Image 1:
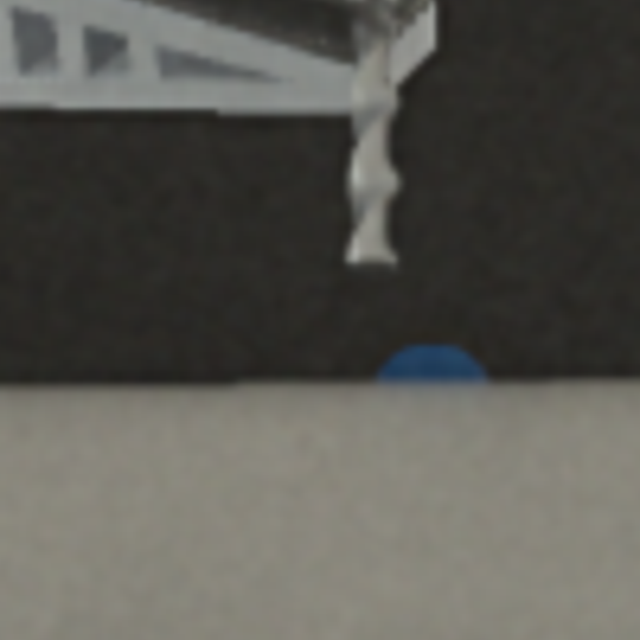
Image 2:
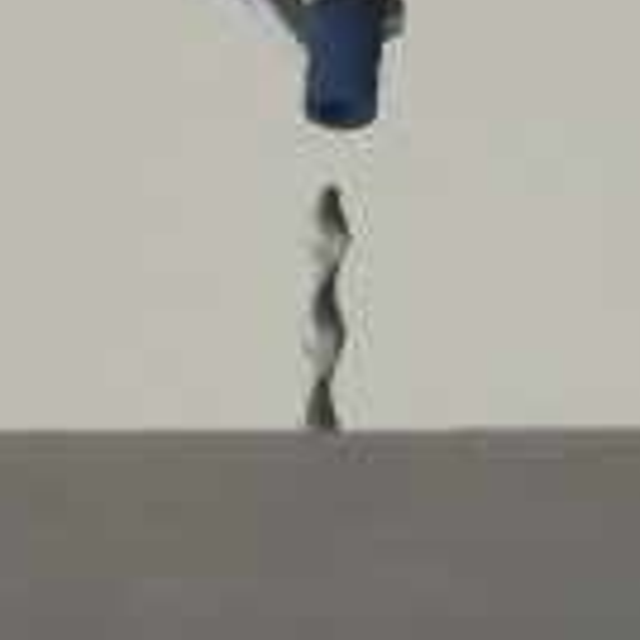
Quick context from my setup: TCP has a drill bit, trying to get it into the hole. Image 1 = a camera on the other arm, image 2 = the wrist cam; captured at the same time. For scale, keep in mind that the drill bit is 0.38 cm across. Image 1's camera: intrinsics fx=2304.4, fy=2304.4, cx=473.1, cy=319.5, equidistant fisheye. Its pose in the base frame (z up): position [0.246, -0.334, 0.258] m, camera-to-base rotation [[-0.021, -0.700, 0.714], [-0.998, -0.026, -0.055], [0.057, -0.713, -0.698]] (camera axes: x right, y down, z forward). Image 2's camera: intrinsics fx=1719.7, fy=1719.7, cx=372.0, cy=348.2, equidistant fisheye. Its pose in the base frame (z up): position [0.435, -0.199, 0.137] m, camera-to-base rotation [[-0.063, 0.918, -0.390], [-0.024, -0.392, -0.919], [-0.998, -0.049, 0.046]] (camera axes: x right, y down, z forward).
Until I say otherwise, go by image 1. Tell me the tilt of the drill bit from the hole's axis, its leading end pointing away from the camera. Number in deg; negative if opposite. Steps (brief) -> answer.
Leading end at [373, 268]
30 mm back along its center line: [377, 18]
If it were straight, that would be at [378, 6]
The difference has a component of 11.3 px away from the camera
At about 9.98 px/mm, that's 11.3 / 9.98 = 1.1 mm
Its back end leans asin(1.1 / 30) = 2° that way, so its leading end points towards the camera
Answer: -2
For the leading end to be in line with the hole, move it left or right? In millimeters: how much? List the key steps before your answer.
Leading end at [373, 268], hole at [431, 382]
Gap along the axis ≈ 11.1 mm
Pushed straight in, it lands at [372, 384]
Its miss has a component of 59.6 px left
Scale that way ≈ 15.12 px/mm
Offset = 59.6 / 15.12 = 3.9 mm
Answer: 3.9 mm right
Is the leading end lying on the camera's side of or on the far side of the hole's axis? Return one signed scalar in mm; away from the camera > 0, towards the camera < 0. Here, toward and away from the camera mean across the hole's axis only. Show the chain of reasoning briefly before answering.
Image 1: leading end at [373, 268], hole at [431, 382]
Image 2: leading end at [331, 194], hole at [339, 111]
Let g be the gap along the axis, d the offset away from image 1's camera, and s the offset to the right in image 1
s ≈ -3.9 mm
In image 1 it looks 8.0 mm out along the axis: 0.73 g - 0.69 d - 0.01 s = 8.0
In image 2 it looks 0.0 mm across the axis (right is positive): 1.0 d + 0.06 s = 0.0
Solving: g = 11.1 mm, d = 0.2 mm
Answer: 0.2
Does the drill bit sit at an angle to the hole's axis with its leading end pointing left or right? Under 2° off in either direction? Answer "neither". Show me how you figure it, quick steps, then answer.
Leading end at [373, 268]
30 mm back along its center line: [377, 18]
If it were straight, that would be at [378, 6]
The difference has a component of 1.1 px left
At about 12.6 px/mm, that's 1.1 / 12.6 = 0.1 mm
Its back end leans asin(0.1 / 30) = 0° that way
Answer: neither
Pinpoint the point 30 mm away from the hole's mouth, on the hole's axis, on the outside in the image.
[428, 93]
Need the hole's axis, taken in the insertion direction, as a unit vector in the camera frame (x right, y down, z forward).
[0.02, 0.71, -0.71]
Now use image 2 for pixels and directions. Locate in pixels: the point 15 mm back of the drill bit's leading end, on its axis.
[323, 346]
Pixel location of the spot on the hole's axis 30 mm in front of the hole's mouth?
[311, 404]
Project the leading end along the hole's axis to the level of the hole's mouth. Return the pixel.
[341, 90]
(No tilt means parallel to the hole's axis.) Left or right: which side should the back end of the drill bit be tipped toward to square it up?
Left
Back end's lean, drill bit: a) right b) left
a
